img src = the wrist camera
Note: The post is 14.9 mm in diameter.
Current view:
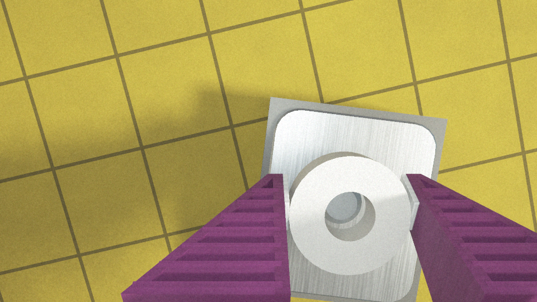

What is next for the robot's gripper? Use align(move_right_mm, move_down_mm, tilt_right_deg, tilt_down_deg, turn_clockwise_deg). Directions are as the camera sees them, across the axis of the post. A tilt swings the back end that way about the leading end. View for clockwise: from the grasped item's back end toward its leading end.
align(0.0, -0.1, 0, 0, 0)
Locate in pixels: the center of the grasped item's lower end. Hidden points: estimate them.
[342, 206]
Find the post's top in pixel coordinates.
[341, 204]
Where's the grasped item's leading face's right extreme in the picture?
[397, 206]
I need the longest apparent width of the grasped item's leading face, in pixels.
111 px
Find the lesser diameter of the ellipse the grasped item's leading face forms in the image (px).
107 px
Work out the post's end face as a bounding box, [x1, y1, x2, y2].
[325, 188, 357, 219]
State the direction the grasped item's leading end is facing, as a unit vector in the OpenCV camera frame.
[0.00, -0.12, 0.99]
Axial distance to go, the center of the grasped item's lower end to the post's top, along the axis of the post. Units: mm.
2.4 mm
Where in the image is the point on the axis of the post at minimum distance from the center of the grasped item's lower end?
[342, 205]
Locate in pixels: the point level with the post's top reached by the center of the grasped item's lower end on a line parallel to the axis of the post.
[341, 204]
